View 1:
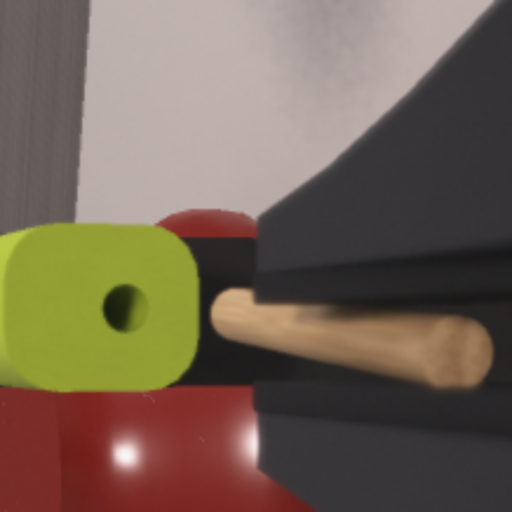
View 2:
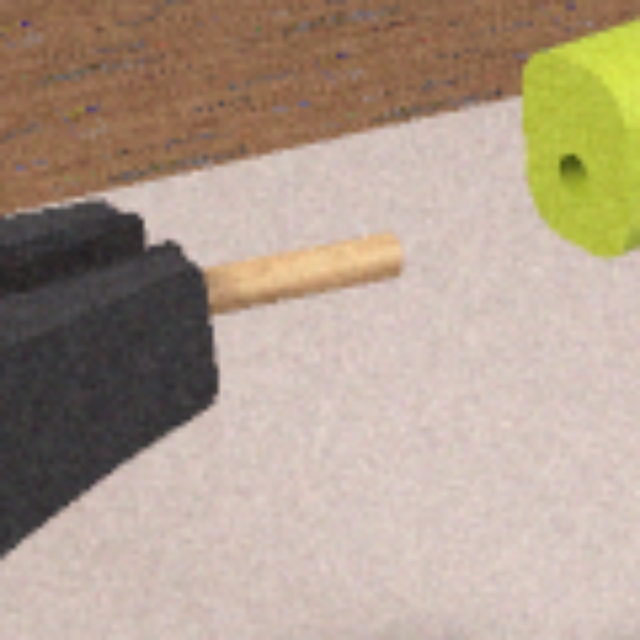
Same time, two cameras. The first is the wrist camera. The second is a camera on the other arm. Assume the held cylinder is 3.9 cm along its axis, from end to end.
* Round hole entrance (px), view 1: (125, 308)
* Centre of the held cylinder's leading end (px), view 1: (236, 314)
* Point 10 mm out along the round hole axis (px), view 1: (165, 306)
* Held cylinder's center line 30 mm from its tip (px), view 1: (388, 341)
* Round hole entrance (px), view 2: (574, 177)
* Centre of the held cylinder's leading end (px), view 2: (392, 255)
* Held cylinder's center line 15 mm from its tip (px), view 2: (250, 283)
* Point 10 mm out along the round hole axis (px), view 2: (495, 207)
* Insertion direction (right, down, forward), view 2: [0.79, -0.30, 0.54]
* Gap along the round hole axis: 21.7 mm
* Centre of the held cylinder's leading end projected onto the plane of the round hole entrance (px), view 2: (569, 188)
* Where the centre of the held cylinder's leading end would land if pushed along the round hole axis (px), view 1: (140, 318)
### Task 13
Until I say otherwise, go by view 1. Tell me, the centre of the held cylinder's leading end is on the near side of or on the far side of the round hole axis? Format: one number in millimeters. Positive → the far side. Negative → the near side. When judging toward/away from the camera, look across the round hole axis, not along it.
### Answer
1.5
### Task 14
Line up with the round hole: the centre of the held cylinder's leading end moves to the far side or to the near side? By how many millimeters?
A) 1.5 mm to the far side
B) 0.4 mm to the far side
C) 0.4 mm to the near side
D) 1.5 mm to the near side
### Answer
D
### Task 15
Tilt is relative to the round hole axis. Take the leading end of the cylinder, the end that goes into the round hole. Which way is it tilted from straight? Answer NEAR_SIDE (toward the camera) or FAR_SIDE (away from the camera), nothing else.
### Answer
FAR_SIDE
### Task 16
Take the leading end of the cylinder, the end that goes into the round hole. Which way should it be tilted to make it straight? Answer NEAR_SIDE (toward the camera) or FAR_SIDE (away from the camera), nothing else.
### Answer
NEAR_SIDE
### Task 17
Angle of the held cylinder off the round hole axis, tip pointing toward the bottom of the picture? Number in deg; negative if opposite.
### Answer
-4.2
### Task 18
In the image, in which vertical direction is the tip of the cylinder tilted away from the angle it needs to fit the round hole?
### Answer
Up
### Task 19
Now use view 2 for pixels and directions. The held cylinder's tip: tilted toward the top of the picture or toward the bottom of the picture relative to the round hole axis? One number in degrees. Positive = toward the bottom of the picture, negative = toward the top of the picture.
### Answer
8.3
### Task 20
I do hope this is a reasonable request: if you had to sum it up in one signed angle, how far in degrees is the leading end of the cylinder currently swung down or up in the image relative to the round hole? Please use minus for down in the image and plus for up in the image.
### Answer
-8.3°
